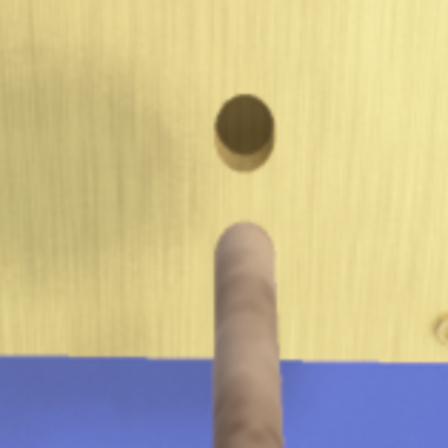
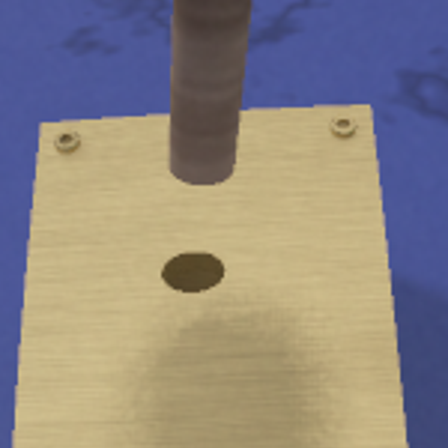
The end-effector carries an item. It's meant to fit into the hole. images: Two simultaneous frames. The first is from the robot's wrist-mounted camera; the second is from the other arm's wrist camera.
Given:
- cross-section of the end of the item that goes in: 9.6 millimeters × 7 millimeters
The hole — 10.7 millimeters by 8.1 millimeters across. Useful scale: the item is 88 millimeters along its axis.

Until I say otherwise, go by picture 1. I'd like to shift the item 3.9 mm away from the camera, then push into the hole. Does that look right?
Not yet. That move goes the wrong way. Tilt the item's back end 7 deg towards the camera, pivoting on its leading end. Move the item 3.9 mm towards the camera. Then guide it straight in.

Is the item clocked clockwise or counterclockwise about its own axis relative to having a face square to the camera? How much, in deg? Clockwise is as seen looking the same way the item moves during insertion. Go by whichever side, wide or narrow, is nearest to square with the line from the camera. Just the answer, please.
3 deg clockwise
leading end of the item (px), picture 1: [244, 257]
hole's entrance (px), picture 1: [244, 133]
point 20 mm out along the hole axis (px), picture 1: [244, 194]
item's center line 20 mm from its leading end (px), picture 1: [246, 357]
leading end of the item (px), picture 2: [201, 166]
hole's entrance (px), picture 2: [193, 272]
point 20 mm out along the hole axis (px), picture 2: [180, 203]
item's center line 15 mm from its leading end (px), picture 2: [206, 98]
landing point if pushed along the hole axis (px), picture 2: [216, 270]
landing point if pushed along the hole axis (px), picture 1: [244, 163]
